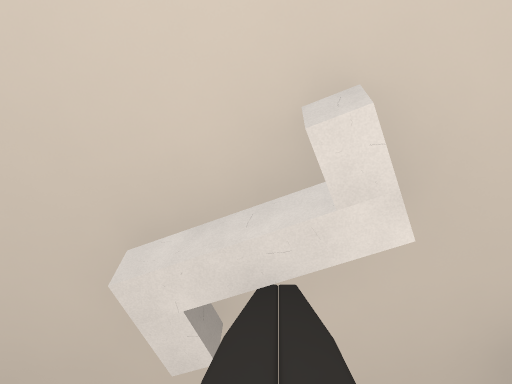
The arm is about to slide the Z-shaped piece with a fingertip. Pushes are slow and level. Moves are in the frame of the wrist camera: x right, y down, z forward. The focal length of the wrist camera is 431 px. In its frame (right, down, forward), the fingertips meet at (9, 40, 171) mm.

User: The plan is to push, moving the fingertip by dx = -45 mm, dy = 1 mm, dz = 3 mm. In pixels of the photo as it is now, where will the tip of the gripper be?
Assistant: (167, 293)

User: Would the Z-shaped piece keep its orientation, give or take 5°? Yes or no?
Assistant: No

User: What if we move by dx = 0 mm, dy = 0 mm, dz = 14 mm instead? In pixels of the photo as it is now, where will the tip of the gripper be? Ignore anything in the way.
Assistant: (276, 284)
